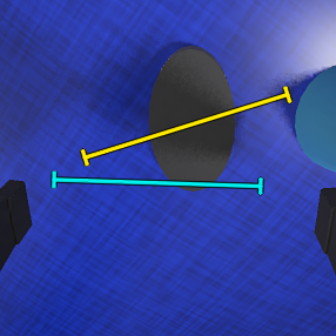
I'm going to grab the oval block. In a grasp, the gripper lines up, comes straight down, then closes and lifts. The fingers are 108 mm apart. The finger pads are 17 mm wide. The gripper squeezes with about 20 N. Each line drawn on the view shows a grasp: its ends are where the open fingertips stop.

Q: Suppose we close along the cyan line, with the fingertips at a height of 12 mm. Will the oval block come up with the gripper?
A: No
